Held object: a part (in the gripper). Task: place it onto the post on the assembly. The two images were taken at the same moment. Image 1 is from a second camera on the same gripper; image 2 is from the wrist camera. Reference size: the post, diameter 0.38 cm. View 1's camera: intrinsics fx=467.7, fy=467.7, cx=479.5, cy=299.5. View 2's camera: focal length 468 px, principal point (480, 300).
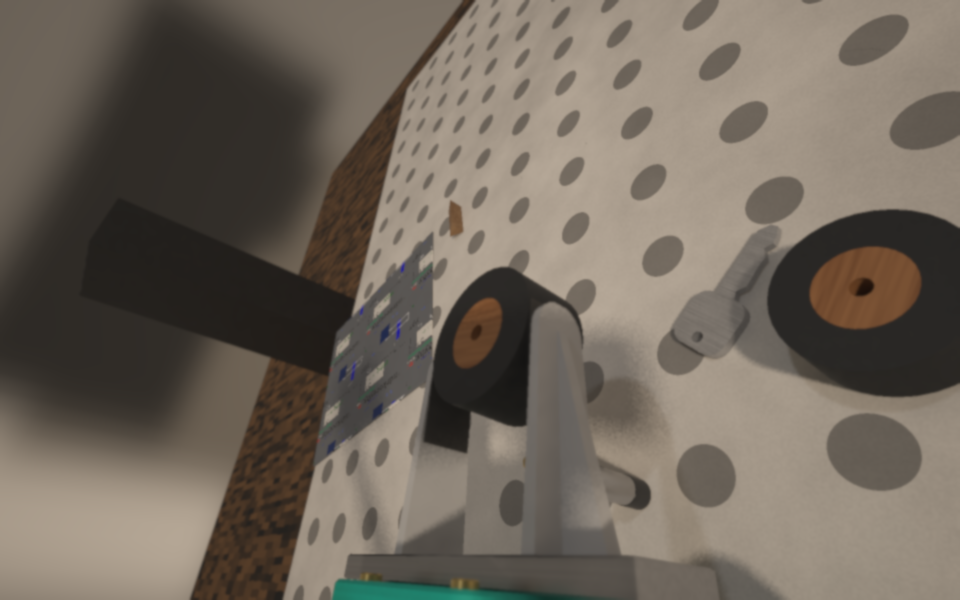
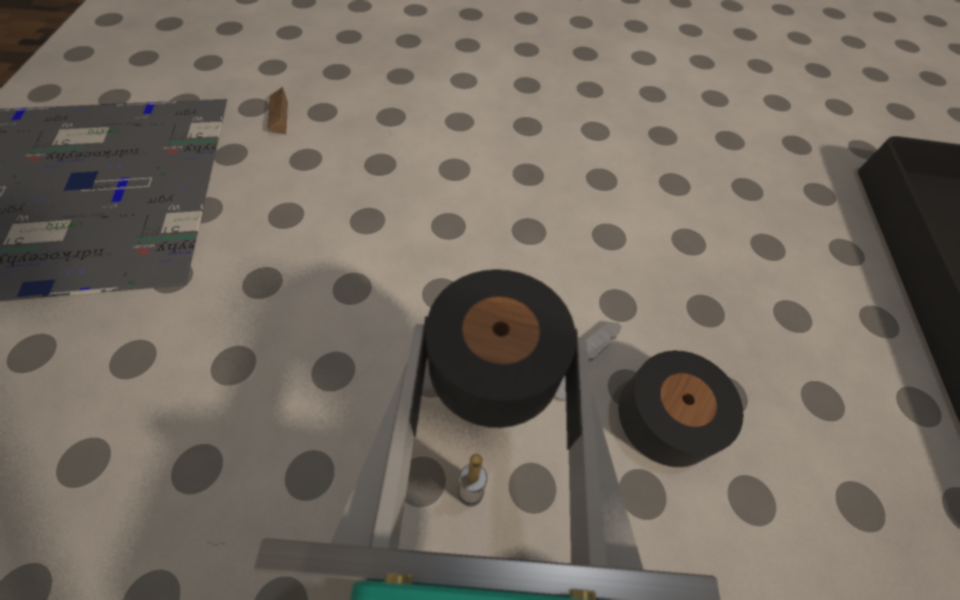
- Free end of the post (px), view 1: (525, 461)
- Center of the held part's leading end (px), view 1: (531, 359)
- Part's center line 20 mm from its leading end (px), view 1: (480, 334)
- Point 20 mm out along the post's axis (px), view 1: (468, 444)
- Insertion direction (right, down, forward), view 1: [0.77, 0.39, 0.51]
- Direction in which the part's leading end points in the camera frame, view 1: [0.76, 0.42, 0.49]
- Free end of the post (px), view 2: (476, 459)
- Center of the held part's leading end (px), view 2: (495, 364)
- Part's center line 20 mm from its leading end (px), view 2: (500, 331)
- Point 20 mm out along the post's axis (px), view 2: (479, 440)
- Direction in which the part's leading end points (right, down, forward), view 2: [-0.05, 0.56, 0.83]
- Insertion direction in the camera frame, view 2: [-0.05, 0.53, 0.85]
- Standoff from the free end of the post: 2 mm
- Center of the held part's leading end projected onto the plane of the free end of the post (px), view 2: (494, 366)
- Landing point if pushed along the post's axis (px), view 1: (536, 361)

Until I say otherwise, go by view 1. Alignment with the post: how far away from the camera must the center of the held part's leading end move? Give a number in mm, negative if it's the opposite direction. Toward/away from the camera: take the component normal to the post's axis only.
-9

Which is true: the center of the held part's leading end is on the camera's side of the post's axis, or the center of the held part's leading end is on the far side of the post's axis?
Far side
